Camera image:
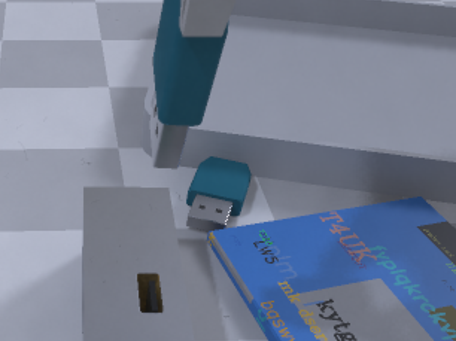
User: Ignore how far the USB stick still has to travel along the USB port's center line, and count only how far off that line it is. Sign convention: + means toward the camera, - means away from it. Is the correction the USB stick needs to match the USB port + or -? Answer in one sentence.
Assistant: The correction is -.
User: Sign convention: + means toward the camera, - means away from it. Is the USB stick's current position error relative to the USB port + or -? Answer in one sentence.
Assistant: The error is +.
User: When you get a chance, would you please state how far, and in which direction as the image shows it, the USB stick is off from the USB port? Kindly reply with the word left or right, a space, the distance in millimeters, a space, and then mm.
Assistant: left 1.0 mm
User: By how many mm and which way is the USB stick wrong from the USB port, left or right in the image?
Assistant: 1.0 mm left
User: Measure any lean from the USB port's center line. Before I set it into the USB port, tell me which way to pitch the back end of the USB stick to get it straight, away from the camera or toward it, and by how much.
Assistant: Away from the camera by 10.2°
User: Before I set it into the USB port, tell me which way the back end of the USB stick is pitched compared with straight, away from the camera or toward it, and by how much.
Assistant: Toward the camera by 10.2°
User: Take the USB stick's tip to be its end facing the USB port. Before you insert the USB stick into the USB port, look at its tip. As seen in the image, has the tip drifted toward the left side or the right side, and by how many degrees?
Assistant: The left side, 4.7 degrees
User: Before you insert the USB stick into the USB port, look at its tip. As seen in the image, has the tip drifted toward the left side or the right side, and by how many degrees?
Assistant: The left side, 4.7 degrees
